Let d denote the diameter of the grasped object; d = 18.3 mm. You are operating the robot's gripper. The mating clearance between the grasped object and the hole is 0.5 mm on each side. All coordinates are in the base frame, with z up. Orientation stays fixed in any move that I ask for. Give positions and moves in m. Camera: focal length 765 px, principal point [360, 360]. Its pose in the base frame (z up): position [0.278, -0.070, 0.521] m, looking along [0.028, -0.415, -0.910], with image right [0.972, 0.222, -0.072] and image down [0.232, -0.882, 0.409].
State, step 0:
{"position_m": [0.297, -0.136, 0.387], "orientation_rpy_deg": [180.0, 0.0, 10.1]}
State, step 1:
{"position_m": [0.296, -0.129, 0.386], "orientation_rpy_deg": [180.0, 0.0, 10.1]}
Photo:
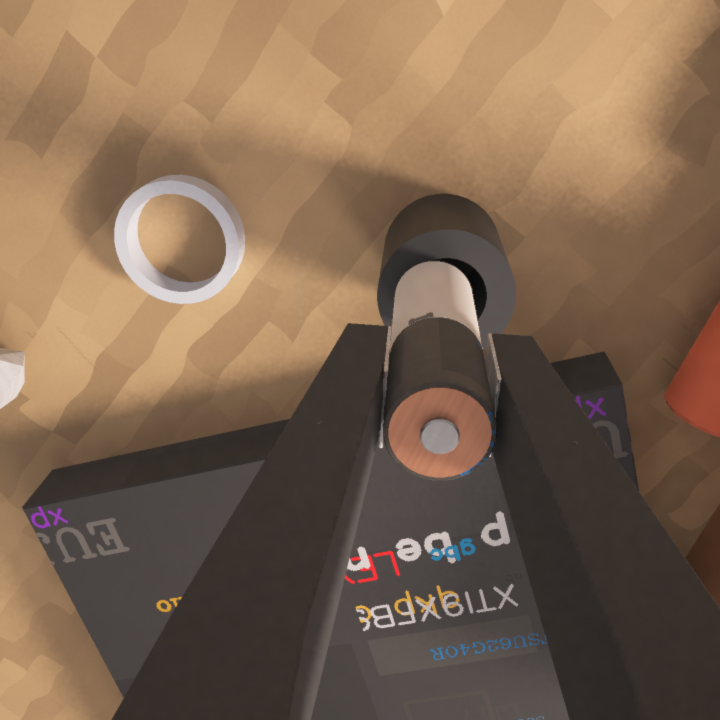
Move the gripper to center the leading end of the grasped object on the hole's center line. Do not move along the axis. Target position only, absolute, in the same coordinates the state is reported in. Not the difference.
[0.299, -0.129, 0.386]

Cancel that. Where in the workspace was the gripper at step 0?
[0.297, -0.136, 0.387]

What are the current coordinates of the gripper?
[0.296, -0.129, 0.386]

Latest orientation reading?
[180.0, 0.0, 10.1]
